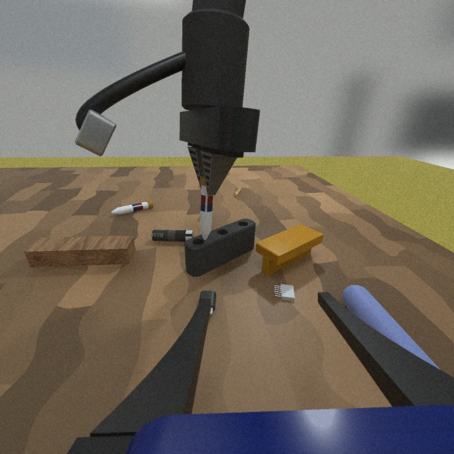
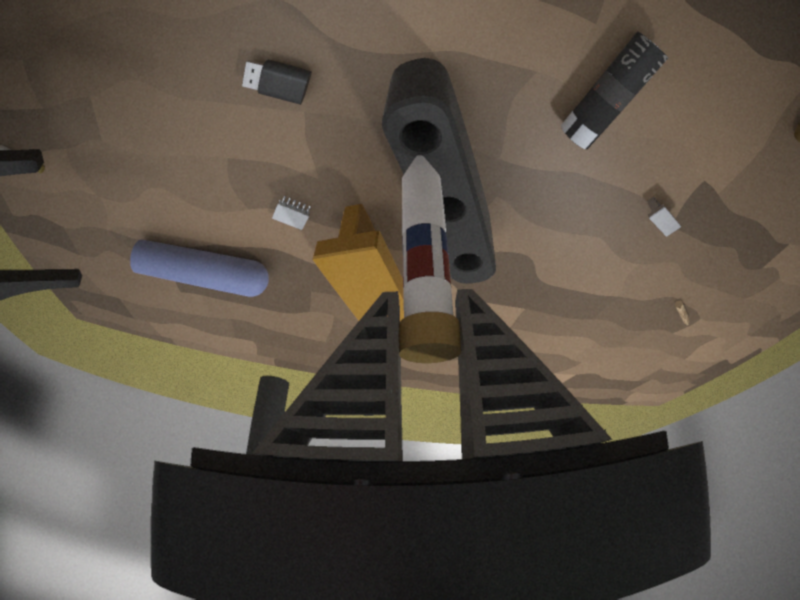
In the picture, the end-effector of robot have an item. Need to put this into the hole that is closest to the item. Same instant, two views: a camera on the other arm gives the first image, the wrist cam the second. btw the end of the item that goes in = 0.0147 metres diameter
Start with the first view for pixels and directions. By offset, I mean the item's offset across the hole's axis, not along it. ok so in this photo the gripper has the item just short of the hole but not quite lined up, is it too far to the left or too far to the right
too far to the right

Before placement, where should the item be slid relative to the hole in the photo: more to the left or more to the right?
It should be slid more to the left.

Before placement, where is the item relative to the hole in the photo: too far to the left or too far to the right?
It's too far to the right.

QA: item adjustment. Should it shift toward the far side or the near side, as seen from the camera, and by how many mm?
Near side, 2.6 mm

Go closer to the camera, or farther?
Closer.

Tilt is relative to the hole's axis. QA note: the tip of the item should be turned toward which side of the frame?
Right

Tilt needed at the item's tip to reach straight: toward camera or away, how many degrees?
Away, 5°

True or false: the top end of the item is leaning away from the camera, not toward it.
True

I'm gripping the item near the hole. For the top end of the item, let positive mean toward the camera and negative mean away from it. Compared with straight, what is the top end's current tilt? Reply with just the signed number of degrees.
-5
